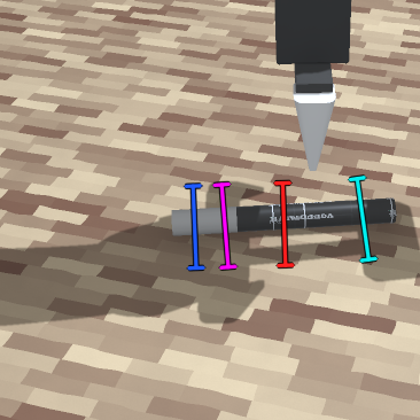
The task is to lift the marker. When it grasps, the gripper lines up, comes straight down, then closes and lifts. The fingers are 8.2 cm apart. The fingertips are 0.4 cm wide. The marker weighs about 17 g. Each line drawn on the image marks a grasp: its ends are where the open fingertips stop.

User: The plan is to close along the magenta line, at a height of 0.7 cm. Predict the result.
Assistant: It's held firmly, and lifts cleanly.
